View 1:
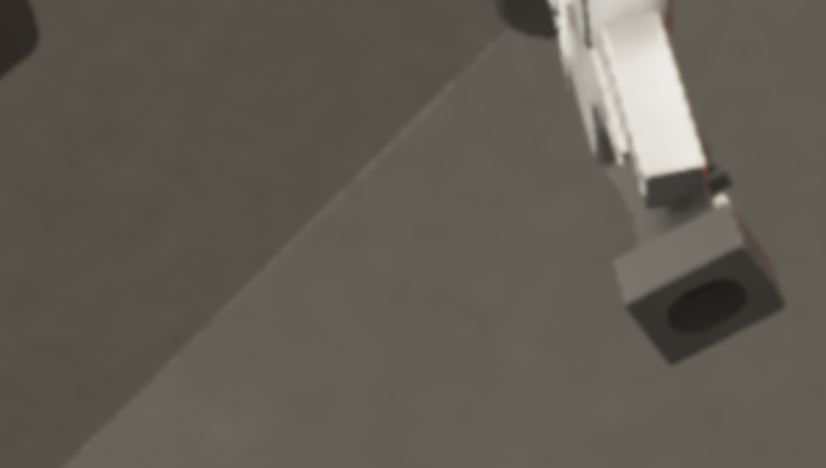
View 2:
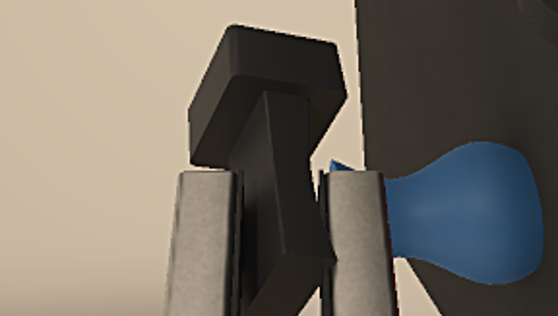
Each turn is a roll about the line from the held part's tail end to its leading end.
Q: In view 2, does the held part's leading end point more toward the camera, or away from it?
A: away
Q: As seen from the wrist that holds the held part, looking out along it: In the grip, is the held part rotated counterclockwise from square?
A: no
